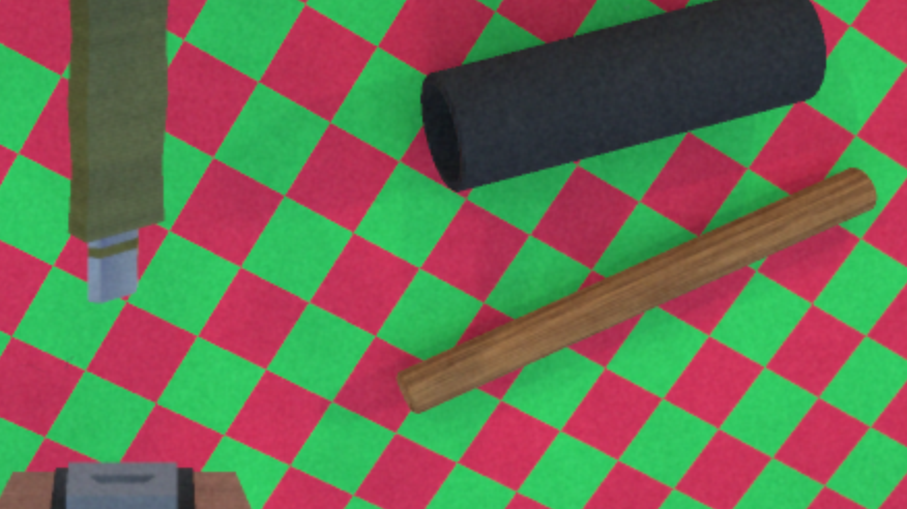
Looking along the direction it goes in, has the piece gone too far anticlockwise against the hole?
Yes
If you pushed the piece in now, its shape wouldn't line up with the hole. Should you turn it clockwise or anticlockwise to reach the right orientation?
Turn it clockwise.
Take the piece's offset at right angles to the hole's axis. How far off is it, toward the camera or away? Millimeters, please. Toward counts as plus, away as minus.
-11 mm
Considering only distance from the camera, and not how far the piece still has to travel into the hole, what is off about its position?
It is too far from the camera
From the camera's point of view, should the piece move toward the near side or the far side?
Toward the near side.
